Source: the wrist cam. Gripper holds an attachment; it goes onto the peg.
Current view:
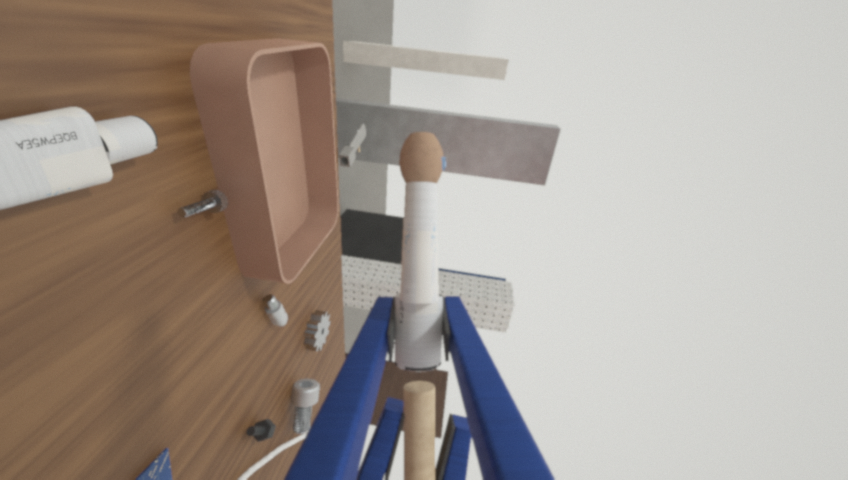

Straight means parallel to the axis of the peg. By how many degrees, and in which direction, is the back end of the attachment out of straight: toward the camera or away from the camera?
3°, toward the camera

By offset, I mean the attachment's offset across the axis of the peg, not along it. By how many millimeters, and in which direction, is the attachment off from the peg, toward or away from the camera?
1.6 mm away from the camera
